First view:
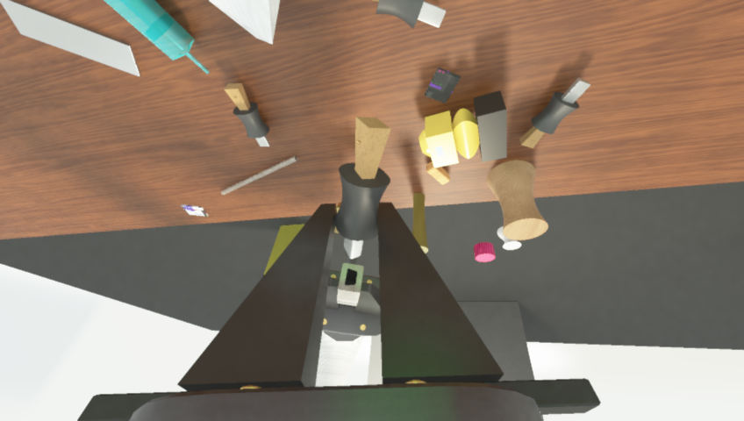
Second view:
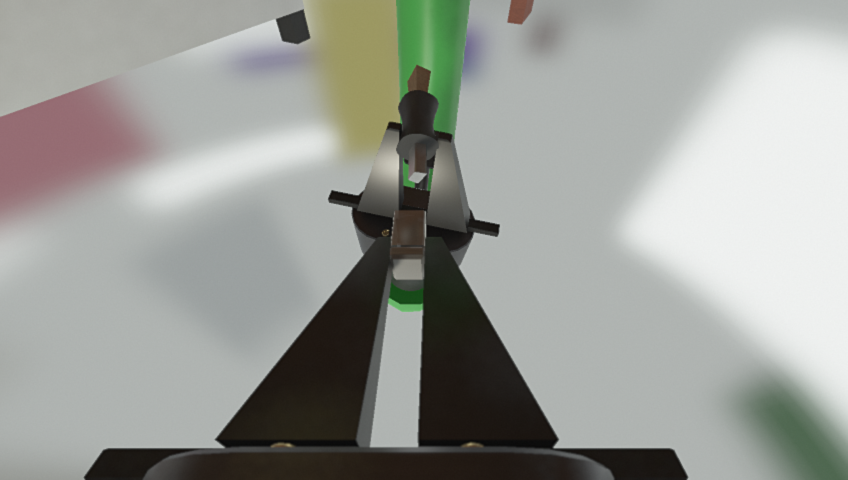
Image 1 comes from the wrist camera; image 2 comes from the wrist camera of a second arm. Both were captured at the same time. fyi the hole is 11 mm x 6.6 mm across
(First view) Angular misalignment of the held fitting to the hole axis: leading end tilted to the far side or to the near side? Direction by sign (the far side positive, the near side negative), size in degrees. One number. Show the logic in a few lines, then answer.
Leading end at (352, 251)
50 mm back along its center line: (366, 161)
If it were straight, that would be at (362, 184)
The difference has a component of 27.2 px to the far side
At about 1.76 px/mm, that's 27.2 / 1.76 = 15.5 mm
Its rear end leans asin(15.5 / 50) = 18° that way, so its leading end points to the near side
Answer: -18
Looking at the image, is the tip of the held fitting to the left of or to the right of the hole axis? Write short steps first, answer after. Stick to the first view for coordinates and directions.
Leading end at (352, 251), hole at (351, 277)
Gap along the axis ≈ 30.4 mm
Pushed straight in, it lands at (348, 276)
Its miss has a component of 2.7 px left
Scale that way ≈ 1.66 px/mm
Offset = 2.7 / 1.66 = 1.6 mm
Answer: left
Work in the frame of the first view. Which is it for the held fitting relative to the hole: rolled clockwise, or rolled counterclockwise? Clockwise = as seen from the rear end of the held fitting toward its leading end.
counterclockwise
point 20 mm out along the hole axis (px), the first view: (353, 261)
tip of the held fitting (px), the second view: (416, 177)
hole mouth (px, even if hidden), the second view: (410, 223)
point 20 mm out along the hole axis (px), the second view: (412, 192)
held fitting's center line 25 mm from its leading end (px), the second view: (417, 136)
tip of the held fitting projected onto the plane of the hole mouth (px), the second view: (414, 223)
